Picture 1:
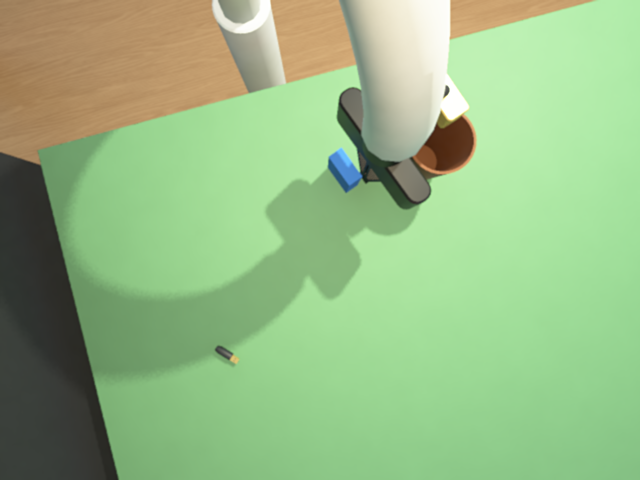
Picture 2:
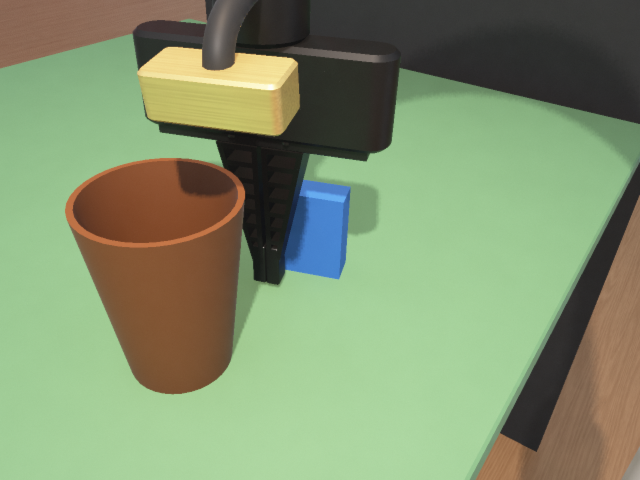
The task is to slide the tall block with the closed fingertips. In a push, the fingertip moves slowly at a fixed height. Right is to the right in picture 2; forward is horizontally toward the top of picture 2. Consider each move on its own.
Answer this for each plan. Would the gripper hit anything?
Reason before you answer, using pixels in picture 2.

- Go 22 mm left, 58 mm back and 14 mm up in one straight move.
Path of the gripper's tip: (269, 276) to (227, 316)
Height above the table: 5 mm to 20 mm
After 28 mm, a finger hits the cup at (194, 160).
Answer: Yes

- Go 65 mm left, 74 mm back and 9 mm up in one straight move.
Path of the gripper's tip: (269, 276) to (151, 338)
Height above the table: 5 mm to 15 mm
After 30 mm, a finger hits the cup at (187, 158).
Answer: Yes

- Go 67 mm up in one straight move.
Path of the gripper's tip: (269, 276) to (267, 196)
Height above the table: 5 mm to 72 mm
Nothing is in the way.
Answer: No

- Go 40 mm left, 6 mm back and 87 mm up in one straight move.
Path of the gripper's tip: (269, 276) to (201, 171)
Height above the table: 5 mm to 93 mm
Nothing is in the way.
Answer: No

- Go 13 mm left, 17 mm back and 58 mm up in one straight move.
Path of the gripper's tip: (269, 276) to (244, 220)
Height above the table: 5 mm to 64 mm
Nothing is in the way.
Answer: No
